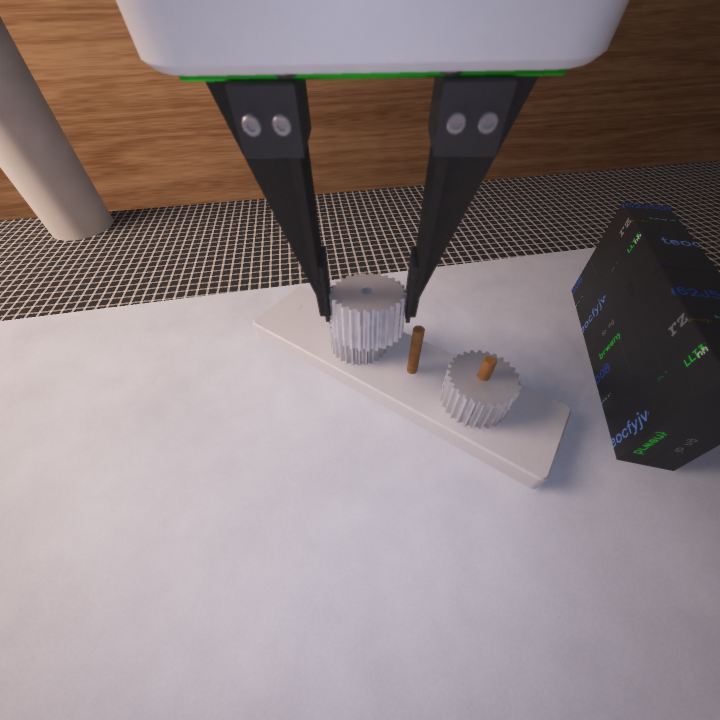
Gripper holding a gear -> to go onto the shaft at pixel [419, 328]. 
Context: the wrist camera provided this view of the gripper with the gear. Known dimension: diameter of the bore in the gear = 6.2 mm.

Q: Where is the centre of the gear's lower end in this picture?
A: (367,328)
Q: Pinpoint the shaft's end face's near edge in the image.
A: (418,332)
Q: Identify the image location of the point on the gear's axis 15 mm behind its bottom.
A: (367,302)
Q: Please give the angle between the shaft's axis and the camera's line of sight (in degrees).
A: 48
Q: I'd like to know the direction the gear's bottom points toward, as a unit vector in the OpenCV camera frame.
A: [0.01, 0.74, 0.68]
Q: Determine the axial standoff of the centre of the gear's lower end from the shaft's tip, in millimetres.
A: 2.4
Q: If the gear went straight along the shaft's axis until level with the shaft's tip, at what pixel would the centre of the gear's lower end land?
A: (367,332)
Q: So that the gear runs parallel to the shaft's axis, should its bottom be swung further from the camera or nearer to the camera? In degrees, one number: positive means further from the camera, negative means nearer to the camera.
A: 7
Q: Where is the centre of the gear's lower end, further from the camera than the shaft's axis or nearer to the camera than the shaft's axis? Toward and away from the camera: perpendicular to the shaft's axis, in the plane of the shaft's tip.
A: Nearer
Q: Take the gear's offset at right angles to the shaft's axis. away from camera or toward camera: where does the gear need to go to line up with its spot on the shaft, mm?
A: away from camera, 5.5 mm
